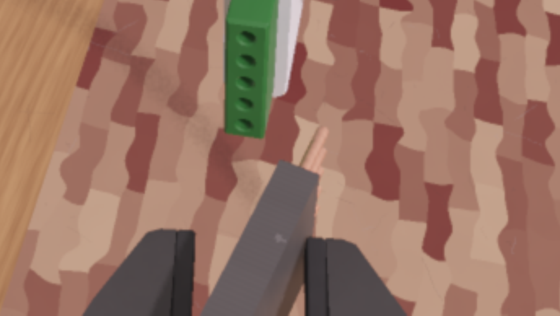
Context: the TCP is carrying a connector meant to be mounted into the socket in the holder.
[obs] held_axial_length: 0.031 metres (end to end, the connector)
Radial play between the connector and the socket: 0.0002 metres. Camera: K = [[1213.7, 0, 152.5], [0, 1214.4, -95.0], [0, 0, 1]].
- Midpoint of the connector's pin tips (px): (318, 169)
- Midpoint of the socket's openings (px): (245, 83)
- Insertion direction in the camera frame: [0.22, -0.63, 0.74]
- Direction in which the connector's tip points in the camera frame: [0.45, -0.59, 0.67]

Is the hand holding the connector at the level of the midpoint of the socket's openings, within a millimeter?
Yes
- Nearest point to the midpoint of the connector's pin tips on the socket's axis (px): (244, 86)
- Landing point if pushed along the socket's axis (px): (318, 165)

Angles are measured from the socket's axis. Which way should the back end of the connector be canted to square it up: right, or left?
It should be canted right.

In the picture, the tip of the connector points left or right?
right

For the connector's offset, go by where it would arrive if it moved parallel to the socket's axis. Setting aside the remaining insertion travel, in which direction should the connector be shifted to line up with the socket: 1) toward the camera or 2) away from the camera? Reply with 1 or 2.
1

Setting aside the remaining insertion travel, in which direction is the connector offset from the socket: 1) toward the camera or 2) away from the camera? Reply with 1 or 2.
2

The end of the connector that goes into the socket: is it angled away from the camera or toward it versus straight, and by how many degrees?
Toward the camera, 2.0°

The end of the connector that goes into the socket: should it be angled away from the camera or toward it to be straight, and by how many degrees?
Away from the camera, 2.0°

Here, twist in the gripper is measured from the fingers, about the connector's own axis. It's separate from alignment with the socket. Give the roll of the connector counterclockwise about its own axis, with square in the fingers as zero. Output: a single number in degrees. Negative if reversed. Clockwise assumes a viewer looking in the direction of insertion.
0.4
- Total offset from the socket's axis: 1.5 cm
